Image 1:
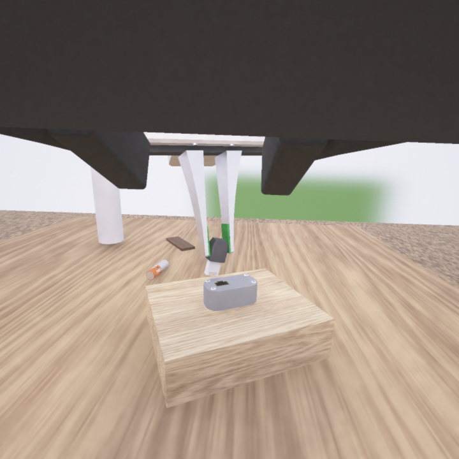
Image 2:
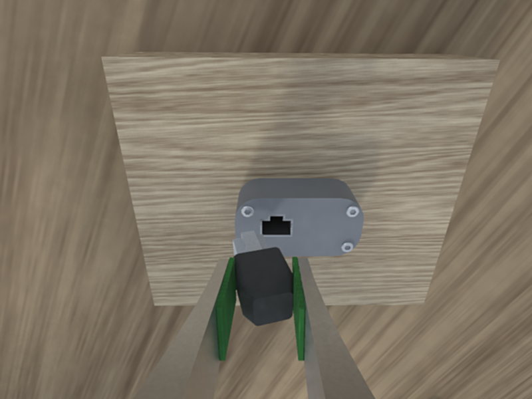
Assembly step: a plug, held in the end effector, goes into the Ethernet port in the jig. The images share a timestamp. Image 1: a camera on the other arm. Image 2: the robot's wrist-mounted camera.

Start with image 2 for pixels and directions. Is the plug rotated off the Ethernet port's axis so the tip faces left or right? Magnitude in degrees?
15° left
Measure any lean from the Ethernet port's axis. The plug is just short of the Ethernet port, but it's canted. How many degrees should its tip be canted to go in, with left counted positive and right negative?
-15°
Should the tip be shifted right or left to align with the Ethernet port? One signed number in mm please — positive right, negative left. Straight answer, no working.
11.3
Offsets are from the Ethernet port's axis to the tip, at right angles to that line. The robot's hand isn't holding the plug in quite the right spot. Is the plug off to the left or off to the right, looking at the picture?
It's off to the left.
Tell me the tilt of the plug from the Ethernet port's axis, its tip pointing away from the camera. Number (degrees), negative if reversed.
1
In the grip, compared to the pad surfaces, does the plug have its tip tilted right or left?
left
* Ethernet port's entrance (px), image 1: (221, 283)
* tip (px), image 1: (210, 274)
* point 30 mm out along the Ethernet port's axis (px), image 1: (222, 254)
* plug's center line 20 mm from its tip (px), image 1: (215, 254)
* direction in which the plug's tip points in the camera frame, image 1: [-0.25, 0.96, 0.13]
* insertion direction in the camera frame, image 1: [-0.02, 0.97, 0.25]
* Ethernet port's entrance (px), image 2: (276, 227)
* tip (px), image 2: (248, 243)
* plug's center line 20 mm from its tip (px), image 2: (260, 276)
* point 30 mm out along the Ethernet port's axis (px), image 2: (279, 275)
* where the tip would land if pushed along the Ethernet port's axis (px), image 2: (249, 227)
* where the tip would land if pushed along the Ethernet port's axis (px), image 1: (210, 285)
